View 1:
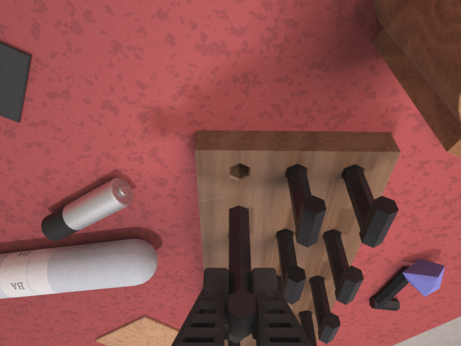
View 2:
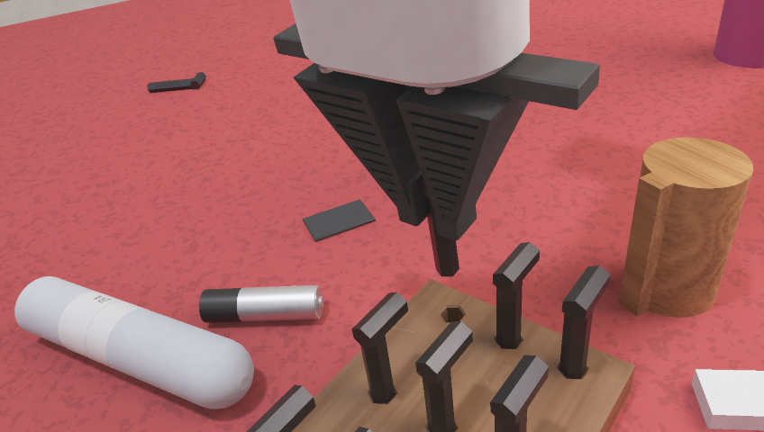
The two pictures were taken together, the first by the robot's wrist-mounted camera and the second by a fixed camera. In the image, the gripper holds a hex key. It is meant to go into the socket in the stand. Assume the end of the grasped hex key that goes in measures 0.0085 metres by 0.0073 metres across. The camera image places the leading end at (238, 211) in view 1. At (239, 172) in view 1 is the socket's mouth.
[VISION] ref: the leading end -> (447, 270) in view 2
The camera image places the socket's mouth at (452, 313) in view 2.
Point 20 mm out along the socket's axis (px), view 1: (240, 208)
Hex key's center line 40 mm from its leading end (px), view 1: (240, 319)
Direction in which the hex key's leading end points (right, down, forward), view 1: [0.00, -0.75, 0.66]
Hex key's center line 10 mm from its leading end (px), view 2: (444, 250)
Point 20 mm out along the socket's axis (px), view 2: (449, 274)
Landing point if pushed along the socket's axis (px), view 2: (450, 312)
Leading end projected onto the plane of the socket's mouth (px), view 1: (237, 172)

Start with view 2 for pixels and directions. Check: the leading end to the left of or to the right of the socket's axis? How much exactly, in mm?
Left, 0.5 mm

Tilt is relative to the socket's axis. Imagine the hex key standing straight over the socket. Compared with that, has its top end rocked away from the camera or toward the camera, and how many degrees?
Toward the camera, 4 degrees.

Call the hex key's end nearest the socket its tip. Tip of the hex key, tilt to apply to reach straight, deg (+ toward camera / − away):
4°

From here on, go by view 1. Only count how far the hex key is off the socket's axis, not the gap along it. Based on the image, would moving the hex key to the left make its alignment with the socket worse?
Yes

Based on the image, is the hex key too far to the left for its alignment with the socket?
Yes
